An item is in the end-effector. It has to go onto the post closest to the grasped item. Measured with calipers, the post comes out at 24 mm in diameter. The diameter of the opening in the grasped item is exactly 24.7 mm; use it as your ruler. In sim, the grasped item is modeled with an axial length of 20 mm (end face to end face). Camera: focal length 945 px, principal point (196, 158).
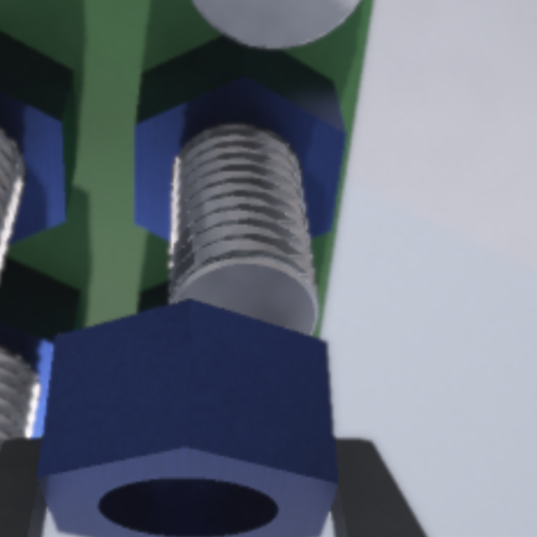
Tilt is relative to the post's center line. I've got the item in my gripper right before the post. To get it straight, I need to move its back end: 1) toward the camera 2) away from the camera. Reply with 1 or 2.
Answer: 1

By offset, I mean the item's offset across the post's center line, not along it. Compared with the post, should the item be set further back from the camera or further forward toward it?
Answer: Further forward

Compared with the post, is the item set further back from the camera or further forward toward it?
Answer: Further back

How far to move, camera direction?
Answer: 3 mm toward the camera.

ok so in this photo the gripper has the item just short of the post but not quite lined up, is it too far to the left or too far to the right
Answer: too far to the left
